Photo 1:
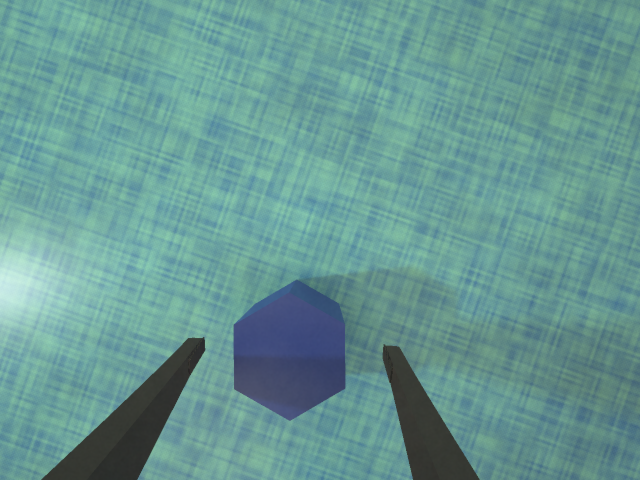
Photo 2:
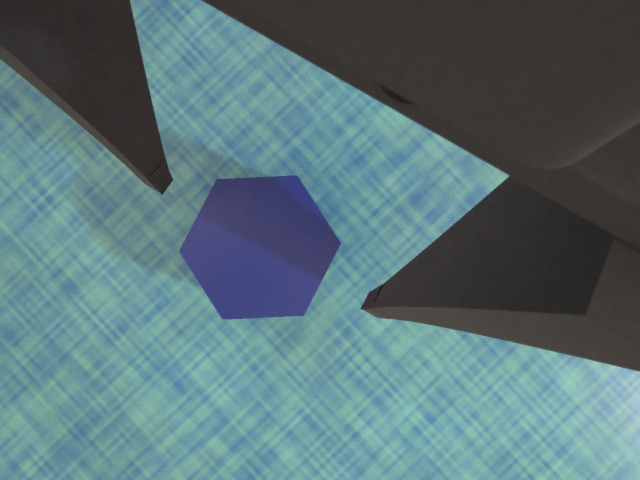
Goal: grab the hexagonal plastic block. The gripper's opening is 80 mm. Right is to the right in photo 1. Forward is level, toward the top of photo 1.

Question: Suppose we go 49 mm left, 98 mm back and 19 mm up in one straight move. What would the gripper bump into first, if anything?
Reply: Nothing
